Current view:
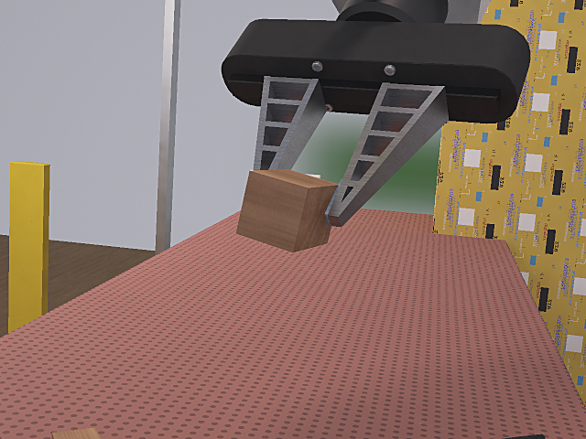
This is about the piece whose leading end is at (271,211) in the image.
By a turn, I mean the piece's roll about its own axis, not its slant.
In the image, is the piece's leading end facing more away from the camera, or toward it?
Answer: Toward
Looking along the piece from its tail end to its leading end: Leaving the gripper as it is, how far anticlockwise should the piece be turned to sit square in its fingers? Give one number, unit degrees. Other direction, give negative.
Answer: -9
